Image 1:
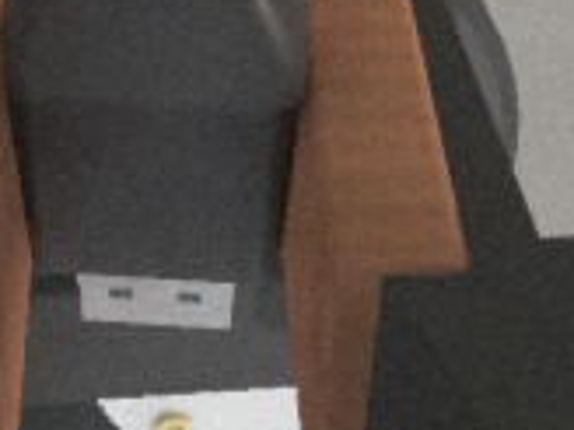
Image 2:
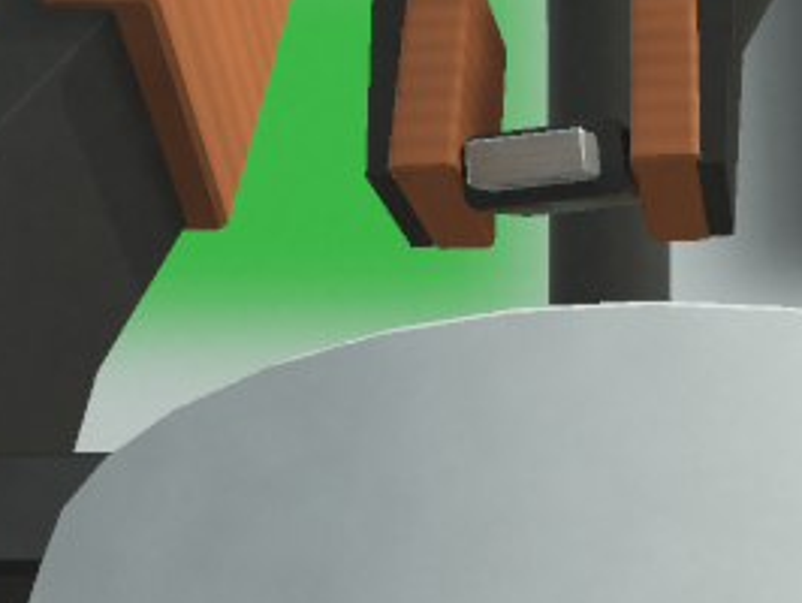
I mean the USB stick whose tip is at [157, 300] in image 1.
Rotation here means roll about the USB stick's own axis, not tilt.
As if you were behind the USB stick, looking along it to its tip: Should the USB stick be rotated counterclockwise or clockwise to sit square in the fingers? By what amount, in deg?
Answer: counterclockwise, 5 deg
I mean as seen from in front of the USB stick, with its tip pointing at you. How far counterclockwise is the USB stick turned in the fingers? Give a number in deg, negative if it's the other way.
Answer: 5
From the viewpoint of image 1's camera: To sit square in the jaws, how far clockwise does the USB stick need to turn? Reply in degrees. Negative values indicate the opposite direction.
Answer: -5
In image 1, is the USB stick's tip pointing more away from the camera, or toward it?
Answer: away
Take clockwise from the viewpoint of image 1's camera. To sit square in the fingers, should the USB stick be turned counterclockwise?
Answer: yes
